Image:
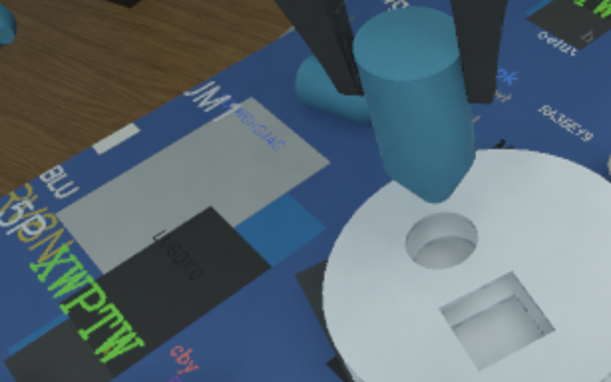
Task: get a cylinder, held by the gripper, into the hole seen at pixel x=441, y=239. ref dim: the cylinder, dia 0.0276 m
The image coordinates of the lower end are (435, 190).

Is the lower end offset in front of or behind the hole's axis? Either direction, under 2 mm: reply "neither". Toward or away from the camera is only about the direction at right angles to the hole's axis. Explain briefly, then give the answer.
Lower end at (435, 190), hole at (441, 239)
Gap along the axis ≈ 45.4 mm
Pushed straight in, it lands at (456, 276)
Its miss has a component of 38.7 px toward the viewer
Scale that way ≈ 2.11 px/mm
Offset = 38.7 / 2.11 = 18.3 mm
Final answer: In front
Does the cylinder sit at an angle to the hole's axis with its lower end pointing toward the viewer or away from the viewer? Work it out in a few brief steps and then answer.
If it were straight, the cylinder would be seen about 44° from end-on
It's seen about 41° from end-on
Its back end leans 44 - 41 = 3° toward the viewer, so its lower end points away from the viewer
Final answer: Away
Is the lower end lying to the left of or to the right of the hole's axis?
Right
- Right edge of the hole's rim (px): (477, 231)
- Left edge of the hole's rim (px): (405, 248)
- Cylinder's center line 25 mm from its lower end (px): (425, 132)
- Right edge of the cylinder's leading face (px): (452, 187)
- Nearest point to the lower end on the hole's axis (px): (419, 152)
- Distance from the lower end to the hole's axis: 18.5 mm
